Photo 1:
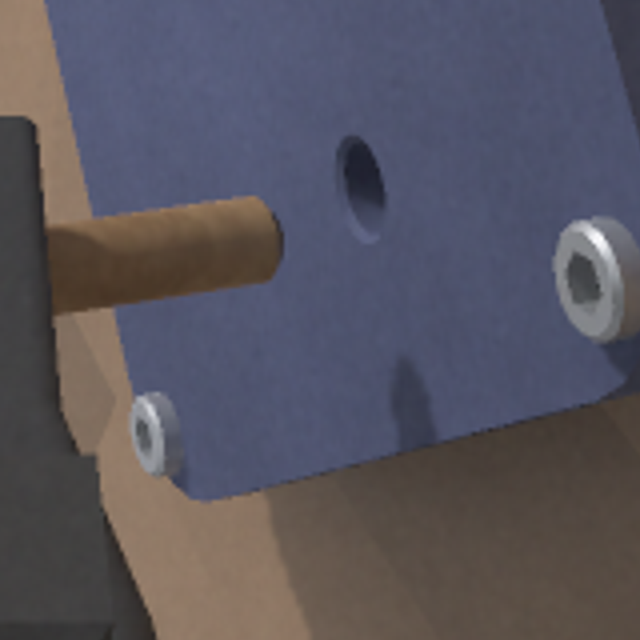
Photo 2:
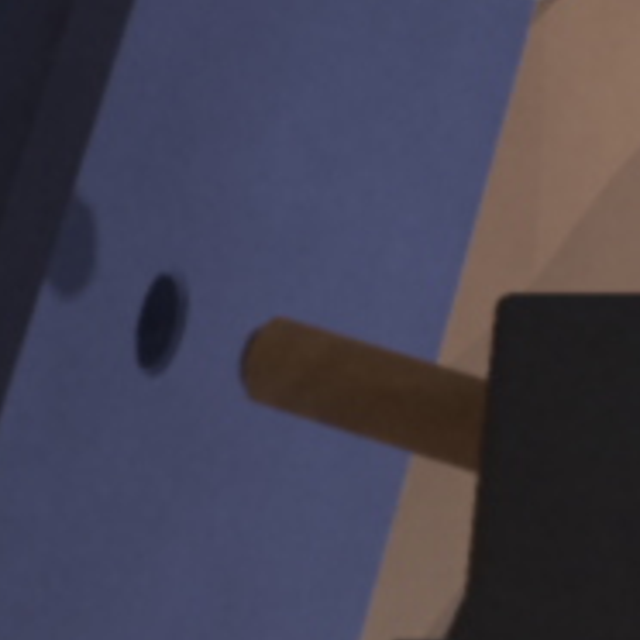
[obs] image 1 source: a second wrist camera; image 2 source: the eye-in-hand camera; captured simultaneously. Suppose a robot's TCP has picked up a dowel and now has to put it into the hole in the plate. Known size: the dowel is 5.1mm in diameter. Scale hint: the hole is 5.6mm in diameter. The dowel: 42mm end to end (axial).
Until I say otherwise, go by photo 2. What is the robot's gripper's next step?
Swing the dowel's back end 5° toward the top of the picture, pivoting on its tip. Shift the dowel 0.7 mm toward the top of the picture and 2.2 mm away from the viewer. Then guide it straight in.
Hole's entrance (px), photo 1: (359, 189)
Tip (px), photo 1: (270, 237)
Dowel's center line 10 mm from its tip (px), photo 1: (115, 260)
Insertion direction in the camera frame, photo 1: [0.95, -0.12, 0.29]
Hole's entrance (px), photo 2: (162, 322)
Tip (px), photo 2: (252, 354)
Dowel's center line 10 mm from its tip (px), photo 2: (413, 405)
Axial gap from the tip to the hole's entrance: 6.8 mm
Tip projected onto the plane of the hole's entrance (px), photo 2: (143, 331)
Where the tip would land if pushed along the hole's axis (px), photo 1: (375, 219)

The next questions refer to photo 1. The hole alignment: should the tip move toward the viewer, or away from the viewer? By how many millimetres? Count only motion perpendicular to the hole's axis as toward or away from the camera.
Away, 1.4 mm

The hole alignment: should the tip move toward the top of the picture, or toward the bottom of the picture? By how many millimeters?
Up, 1.9 mm

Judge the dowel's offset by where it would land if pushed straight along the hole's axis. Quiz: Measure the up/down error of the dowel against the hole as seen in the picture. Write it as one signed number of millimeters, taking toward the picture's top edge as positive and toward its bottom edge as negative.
-1.9 mm
